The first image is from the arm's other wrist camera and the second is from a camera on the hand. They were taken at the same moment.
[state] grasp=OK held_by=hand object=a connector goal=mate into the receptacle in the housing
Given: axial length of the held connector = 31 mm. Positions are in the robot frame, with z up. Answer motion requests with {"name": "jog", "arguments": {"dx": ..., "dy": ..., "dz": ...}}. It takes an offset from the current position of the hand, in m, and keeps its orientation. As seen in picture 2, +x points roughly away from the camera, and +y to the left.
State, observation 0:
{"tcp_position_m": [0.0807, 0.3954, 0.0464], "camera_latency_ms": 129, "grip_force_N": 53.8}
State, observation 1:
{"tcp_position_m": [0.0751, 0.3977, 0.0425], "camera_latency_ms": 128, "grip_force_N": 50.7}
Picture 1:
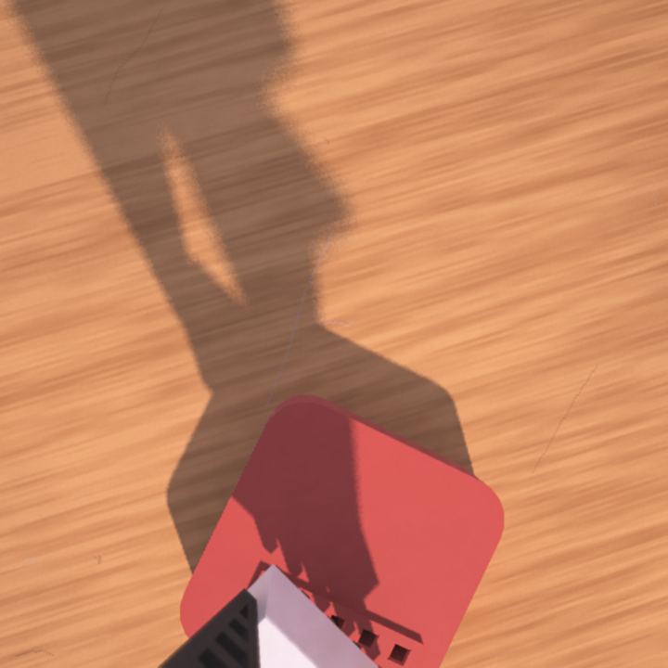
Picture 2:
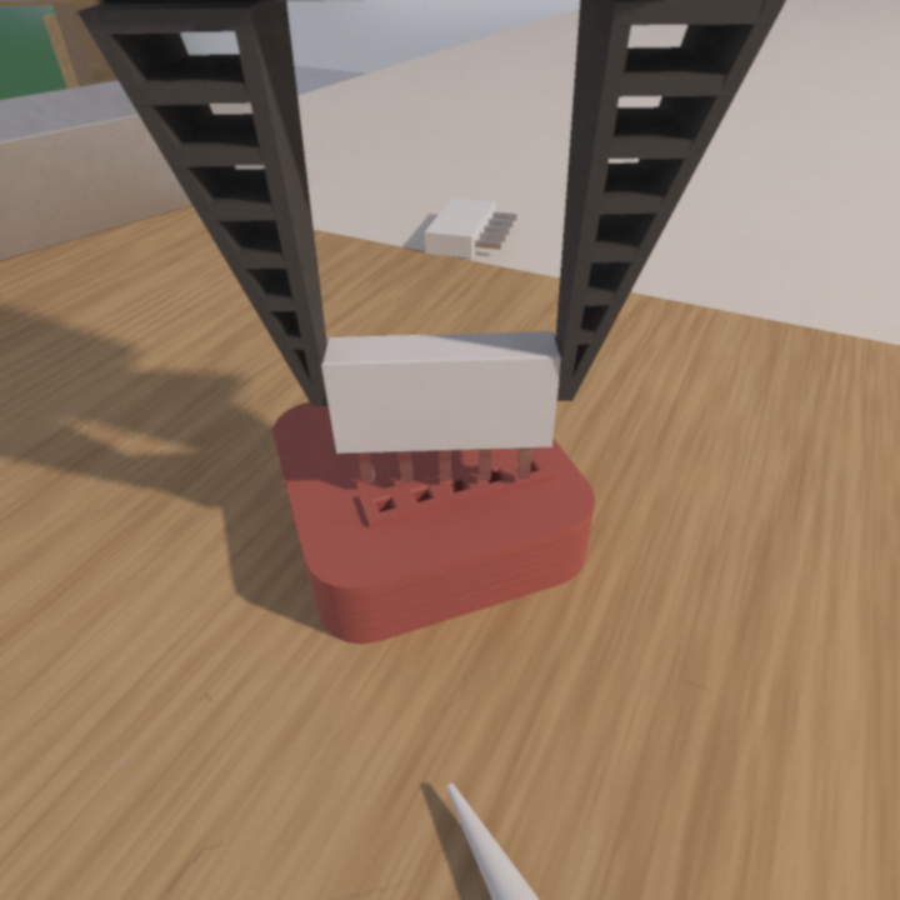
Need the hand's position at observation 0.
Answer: [0.0807, 0.3954, 0.0464]
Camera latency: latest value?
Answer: 128 ms
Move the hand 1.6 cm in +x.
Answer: {"name": "jog", "arguments": {"dx": 0.0160, "dy": 0.0000, "dz": 0.0000}}
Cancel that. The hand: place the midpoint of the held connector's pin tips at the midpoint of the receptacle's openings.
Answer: {"name": "jog", "arguments": {"dx": -0.0001, "dy": -0.0026, "dz": -0.0022}}
